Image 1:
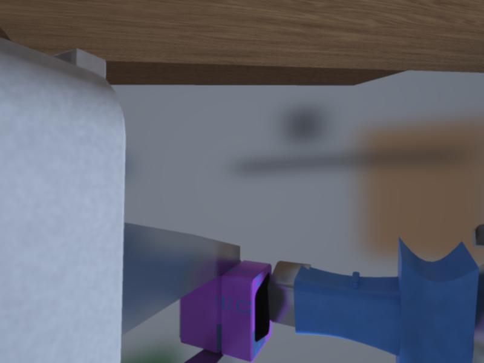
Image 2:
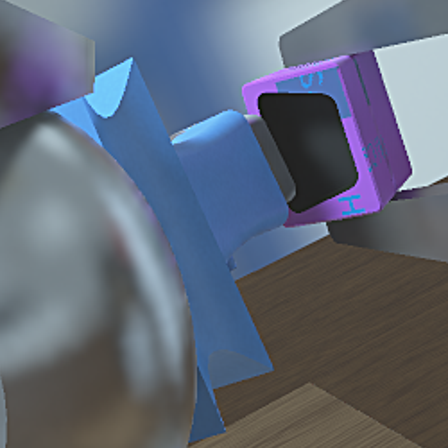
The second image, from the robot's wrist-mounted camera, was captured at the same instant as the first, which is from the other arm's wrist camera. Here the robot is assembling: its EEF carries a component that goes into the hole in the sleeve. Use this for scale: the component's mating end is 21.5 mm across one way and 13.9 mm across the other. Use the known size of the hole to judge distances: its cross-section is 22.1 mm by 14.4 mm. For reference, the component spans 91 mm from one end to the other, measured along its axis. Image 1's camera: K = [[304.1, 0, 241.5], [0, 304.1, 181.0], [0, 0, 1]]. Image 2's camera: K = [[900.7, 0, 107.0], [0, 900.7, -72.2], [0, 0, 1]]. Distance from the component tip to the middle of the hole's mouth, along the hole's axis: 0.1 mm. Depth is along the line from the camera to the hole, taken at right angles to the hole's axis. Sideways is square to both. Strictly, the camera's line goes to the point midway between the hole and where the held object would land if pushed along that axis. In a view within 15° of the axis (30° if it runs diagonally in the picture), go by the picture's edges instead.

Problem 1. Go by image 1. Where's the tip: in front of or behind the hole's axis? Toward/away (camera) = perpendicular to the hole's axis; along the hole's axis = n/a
Behind
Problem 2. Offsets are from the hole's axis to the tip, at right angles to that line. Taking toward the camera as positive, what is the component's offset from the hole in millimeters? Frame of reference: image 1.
-10.6 mm
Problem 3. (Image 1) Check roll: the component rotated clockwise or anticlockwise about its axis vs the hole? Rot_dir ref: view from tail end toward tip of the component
Anticlockwise
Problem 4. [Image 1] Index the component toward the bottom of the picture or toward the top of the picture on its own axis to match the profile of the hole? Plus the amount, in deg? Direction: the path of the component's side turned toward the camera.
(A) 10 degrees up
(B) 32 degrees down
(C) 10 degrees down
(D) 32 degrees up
A
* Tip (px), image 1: [274, 293]
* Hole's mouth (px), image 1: [262, 309]
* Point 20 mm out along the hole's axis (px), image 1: [323, 321]
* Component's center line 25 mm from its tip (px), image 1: [344, 305]
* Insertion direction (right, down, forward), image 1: [-0.91, -0.01, 0.42]
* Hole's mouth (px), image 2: [308, 146]
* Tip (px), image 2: [249, 165]
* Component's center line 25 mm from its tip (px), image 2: [194, 200]
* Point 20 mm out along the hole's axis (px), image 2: [271, 171]
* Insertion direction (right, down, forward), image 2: [0.49, 0.01, 0.87]
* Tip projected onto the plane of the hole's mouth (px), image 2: [249, 165]
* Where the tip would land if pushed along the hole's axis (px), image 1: [274, 293]
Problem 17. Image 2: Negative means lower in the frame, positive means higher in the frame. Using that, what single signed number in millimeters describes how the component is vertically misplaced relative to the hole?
-4.8 mm
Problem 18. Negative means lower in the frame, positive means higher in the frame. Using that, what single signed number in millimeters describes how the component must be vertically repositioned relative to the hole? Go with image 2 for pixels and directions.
+4.8 mm
